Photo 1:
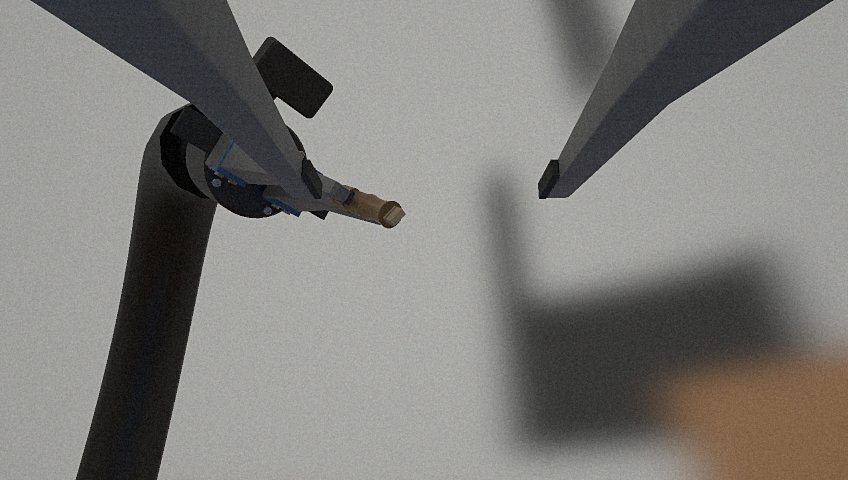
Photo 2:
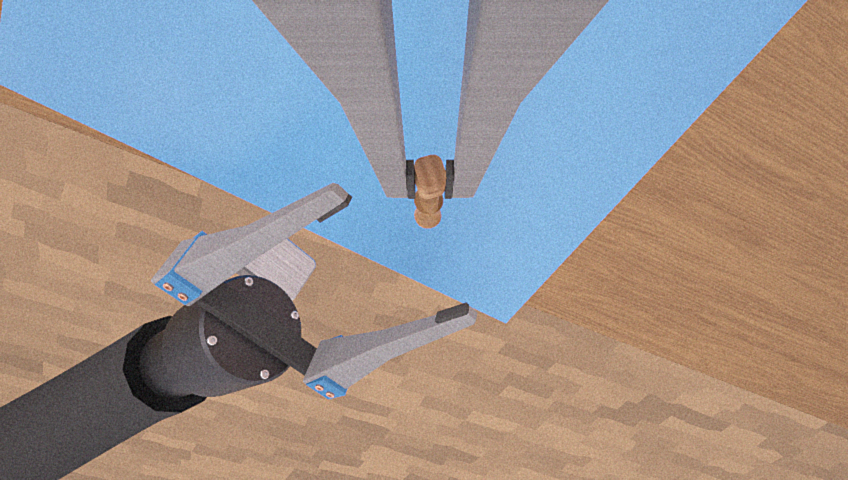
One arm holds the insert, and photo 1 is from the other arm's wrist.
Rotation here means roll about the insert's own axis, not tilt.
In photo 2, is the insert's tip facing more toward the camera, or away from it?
Away
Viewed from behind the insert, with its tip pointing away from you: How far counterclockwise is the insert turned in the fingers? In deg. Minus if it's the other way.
16
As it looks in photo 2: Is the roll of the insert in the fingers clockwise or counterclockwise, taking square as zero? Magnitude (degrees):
16° counterclockwise
